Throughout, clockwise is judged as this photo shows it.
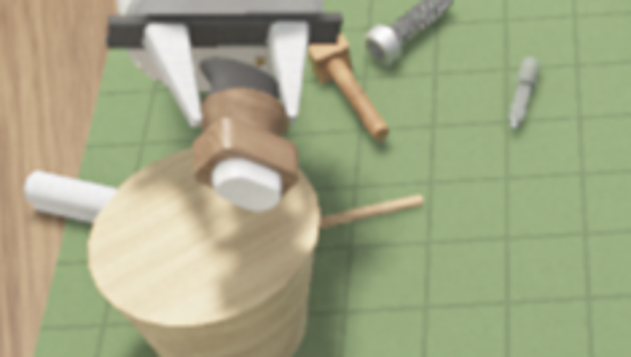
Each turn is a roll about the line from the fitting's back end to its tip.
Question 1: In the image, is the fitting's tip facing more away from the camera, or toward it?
Toward
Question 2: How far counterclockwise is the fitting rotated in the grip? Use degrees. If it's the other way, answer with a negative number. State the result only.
-28
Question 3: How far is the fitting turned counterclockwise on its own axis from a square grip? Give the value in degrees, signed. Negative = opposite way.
-28
